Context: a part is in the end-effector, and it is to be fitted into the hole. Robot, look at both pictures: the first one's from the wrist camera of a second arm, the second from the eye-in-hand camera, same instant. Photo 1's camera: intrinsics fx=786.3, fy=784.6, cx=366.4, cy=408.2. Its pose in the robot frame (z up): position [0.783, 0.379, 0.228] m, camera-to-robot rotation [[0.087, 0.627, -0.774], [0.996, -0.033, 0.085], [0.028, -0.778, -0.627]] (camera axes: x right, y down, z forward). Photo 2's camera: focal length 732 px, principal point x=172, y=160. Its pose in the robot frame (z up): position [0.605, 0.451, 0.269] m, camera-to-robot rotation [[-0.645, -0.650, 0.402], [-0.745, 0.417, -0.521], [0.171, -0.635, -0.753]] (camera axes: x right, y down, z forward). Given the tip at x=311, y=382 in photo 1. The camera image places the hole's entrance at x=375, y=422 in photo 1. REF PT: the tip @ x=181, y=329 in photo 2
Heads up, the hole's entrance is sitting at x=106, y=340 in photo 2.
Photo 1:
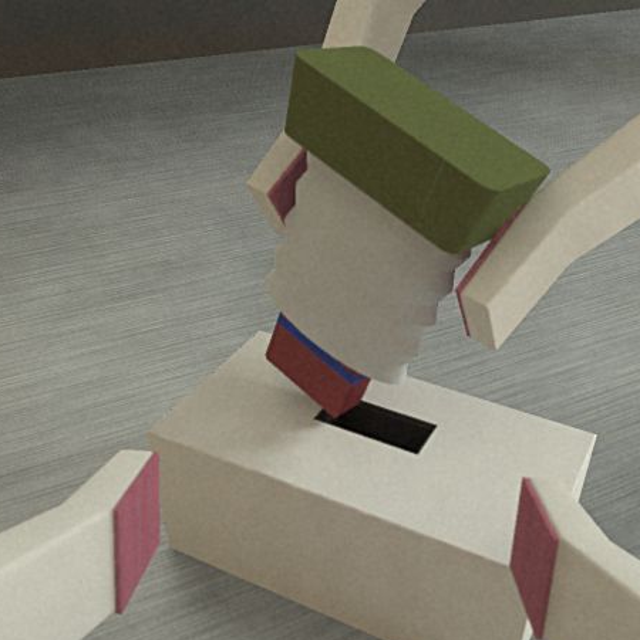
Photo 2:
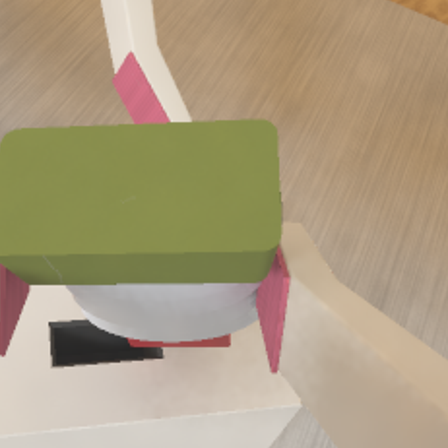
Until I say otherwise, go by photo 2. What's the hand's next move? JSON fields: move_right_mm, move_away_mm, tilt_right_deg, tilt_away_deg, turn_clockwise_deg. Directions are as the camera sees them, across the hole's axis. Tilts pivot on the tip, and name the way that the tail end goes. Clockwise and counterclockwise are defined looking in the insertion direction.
{"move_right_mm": -15.3, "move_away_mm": -5.7, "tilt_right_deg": 14, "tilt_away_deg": 12, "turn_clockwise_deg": -12}
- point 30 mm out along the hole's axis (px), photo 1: x=380, y=301
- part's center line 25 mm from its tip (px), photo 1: x=348, y=292
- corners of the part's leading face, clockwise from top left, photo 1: x=266, y=359, x=289, y=348, x=356, y=404, x=334, y=418
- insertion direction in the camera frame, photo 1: [-0.03, 0.78, 0.63]
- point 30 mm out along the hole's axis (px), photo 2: x=122, y=269
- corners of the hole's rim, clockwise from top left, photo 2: x=53, y=325, x=153, y=318, x=158, y=354, x=56, y=363
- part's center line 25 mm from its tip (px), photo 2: x=166, y=286
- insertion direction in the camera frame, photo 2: [-0.17, 0.64, 0.75]
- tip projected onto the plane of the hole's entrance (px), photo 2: x=178, y=338
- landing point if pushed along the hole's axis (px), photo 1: x=311, y=397
